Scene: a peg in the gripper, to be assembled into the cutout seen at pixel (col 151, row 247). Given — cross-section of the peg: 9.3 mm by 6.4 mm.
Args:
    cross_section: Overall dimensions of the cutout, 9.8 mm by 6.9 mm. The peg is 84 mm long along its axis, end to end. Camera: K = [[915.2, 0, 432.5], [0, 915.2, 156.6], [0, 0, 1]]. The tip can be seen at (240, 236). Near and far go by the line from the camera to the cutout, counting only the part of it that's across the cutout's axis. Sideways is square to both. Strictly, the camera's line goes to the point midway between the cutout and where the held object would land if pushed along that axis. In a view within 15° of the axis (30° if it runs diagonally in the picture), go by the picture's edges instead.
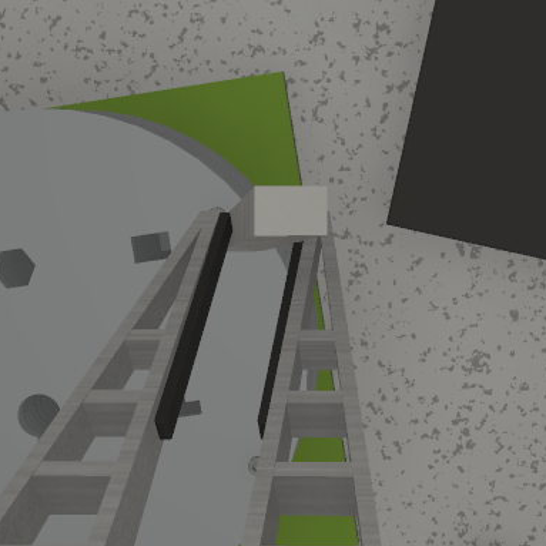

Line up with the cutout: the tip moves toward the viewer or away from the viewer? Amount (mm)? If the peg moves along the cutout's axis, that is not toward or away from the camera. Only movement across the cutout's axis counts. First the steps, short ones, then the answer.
Tip at (240, 236), cutout at (151, 247)
Gap along the axis ≈ 36.8 mm
Pushed straight in, it lands at (272, 218)
Its miss has a component of 121.4 px toward the viewer
Scale that way ≈ 3.88 px/mm
Offset = 121.4 / 3.88 = 31.3 mm
Final answer: Away, 31.3 mm

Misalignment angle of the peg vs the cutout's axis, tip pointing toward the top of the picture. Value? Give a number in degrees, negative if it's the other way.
-1

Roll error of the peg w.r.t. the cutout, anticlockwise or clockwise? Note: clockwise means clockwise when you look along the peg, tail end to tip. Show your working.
Across its tip, its midline runs from (240, 251) to (240, 221)
Matched to the cutout, that would run from (242, 251) to (238, 221)
So it's rolled about 9° clockwise
Final answer: Clockwise

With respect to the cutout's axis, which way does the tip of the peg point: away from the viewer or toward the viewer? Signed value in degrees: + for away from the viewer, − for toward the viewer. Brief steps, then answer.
Tip at (240, 236)
50 mm back along its center line: (264, 224)
If it were straight, that would be at (172, 275)
The difference has a component of 100.7 px toward the viewer
At about 6.13 px/mm, that's 100.7 / 6.13 = 16.4 mm
Its tail end leans asin(16.4 / 50) = 19° that way, so its tip points away from the viewer
Final answer: +19

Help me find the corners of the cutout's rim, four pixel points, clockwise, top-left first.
(130, 237), (167, 231), (172, 257), (134, 263)

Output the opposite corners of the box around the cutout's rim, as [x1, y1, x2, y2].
[130, 231, 172, 263]

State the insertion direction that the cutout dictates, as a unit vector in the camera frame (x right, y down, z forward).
[0.01, -0.04, 1.00]

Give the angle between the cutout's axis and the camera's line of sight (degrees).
19°

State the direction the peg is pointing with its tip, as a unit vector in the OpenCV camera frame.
[-0.28, 0.12, 0.95]
